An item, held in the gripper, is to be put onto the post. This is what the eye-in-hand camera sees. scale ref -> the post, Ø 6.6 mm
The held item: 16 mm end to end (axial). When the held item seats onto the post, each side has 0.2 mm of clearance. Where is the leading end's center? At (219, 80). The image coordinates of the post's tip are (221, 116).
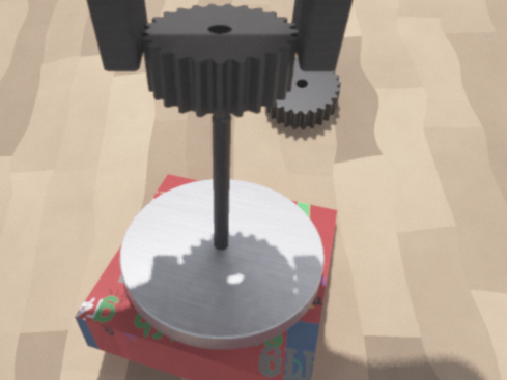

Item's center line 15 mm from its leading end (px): (219, 31)
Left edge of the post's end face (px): (211, 116)
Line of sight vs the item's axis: 63 deg
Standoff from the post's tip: 13.1 mm
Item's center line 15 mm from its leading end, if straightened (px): (219, 31)
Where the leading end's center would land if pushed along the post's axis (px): (219, 116)
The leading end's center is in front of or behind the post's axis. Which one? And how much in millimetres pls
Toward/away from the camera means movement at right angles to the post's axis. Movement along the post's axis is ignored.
0.0 mm
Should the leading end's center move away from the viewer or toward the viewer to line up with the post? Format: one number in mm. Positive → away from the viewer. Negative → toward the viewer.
0.0
